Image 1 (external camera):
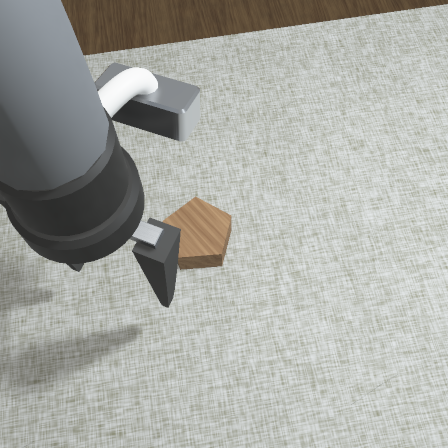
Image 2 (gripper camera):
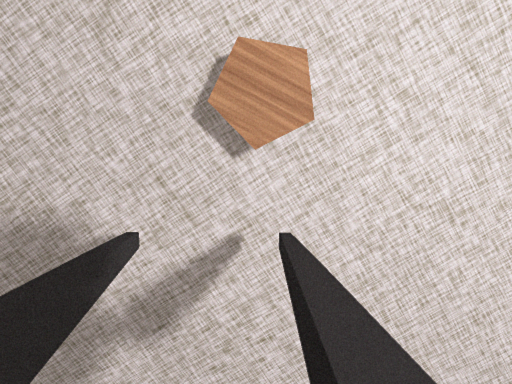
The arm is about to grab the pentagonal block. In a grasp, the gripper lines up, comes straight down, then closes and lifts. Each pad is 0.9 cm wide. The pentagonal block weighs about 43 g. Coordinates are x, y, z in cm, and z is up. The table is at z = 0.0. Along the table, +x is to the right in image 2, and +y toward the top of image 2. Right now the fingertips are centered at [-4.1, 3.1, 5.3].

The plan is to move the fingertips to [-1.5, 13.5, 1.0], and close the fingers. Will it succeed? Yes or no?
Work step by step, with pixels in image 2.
Open fingertips: [195, 50] and [317, 52]
Their height above the table: 1.0 cm
Way in: clear.
The fingers overlap it by 1.8 cm from their tips.
Width at the pads: 4.0 cm
Once gripped, the pads press on it about 20° from head-on.
Weight: about 43 g
Center of mass: [263, 95], 2.6 cm horizontally from the middle of where it's gripped
The pads can hold that.
Answer: Yes
